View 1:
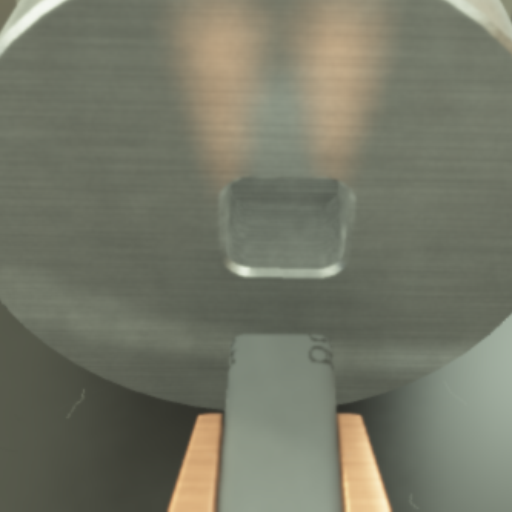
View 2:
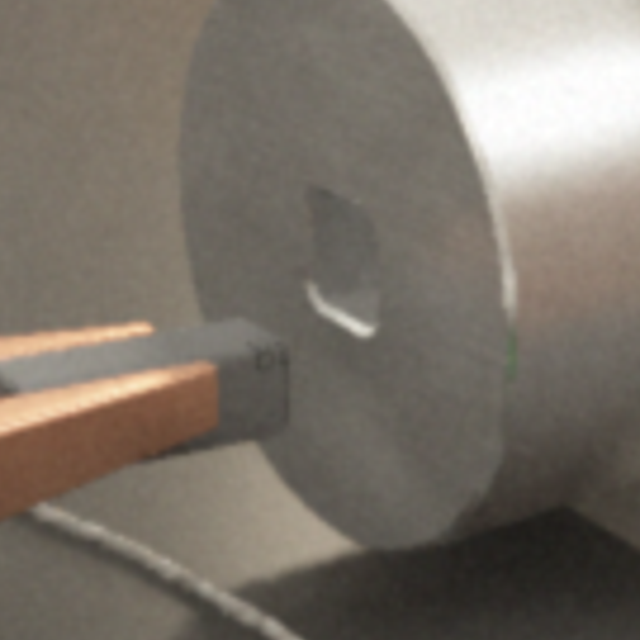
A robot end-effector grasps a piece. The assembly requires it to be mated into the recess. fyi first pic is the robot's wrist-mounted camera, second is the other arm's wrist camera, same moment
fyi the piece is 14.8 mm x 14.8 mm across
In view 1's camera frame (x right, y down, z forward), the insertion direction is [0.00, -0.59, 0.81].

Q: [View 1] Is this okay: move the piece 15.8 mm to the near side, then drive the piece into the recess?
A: No. Swing the piece's rear end 3 degrees to the far side, pivoting on its tip. Then make that move, and guide it straight in.
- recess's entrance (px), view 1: (286, 229)
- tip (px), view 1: (281, 365)
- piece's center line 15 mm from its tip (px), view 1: (280, 452)
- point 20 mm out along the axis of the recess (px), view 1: (287, 333)
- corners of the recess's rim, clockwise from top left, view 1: (223, 180), (352, 183), (342, 274), (225, 271)
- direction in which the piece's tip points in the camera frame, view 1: [0.01, -0.54, 0.84]
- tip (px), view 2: (266, 375)
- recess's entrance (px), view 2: (339, 258)
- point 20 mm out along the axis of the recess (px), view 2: (221, 285)
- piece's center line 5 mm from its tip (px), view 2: (236, 380)
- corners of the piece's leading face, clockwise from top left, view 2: (244, 320), (290, 346), (287, 431), (243, 402)
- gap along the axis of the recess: 12.8 mm
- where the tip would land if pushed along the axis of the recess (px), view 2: (339, 356)
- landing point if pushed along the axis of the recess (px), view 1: (281, 301)
